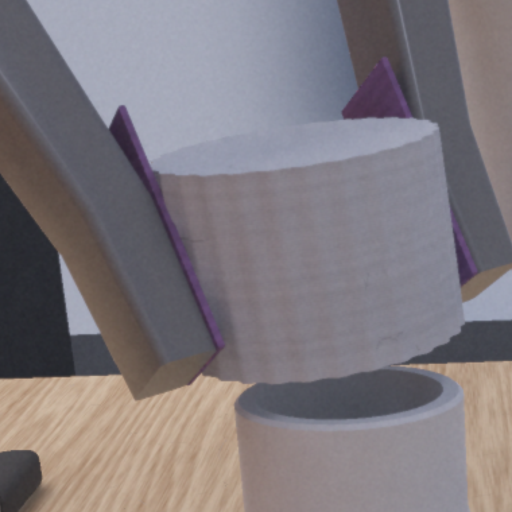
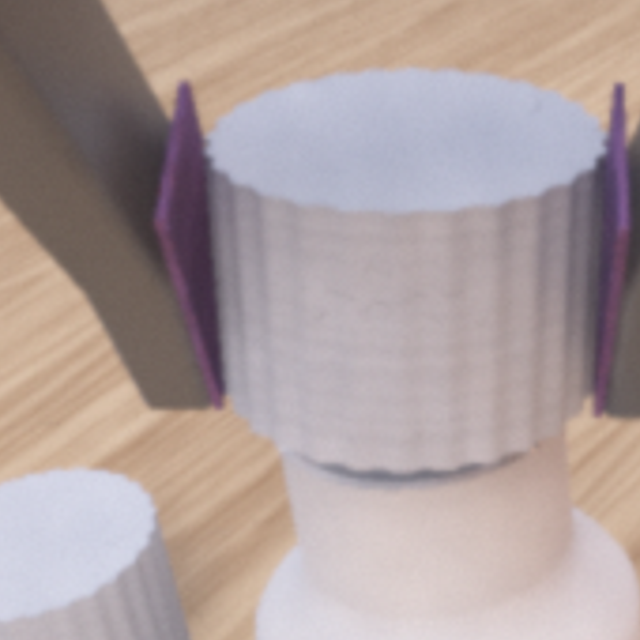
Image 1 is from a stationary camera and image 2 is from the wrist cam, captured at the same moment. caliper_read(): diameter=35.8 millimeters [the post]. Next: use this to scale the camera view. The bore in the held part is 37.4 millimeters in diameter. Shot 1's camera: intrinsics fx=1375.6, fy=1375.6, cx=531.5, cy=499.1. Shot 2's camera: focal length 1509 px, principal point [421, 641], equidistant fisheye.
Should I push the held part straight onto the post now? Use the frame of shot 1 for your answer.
Not yet. Swing the held part's back end 6° right and 3° away from the camera, pivoting on its bottom. Move the held part 2.7 mm right and 4.7 mm towards the camera. Then push it straight on.
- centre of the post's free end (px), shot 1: [349, 392]
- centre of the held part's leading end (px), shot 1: [328, 337]
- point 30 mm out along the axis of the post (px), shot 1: [336, 198]
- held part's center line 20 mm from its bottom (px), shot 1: [306, 211]
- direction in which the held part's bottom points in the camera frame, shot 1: [0.11, 0.91, 0.40]
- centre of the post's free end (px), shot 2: [418, 403]
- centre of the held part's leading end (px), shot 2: [409, 370]
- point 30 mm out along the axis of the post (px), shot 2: [387, 179]
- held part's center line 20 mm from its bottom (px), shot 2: [407, 215]
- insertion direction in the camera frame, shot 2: [0.12, 0.76, 0.64]
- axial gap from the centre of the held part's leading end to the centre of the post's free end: 7.8 mm
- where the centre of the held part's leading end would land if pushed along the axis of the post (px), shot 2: [417, 426]
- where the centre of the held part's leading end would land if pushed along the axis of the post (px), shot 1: [331, 385]
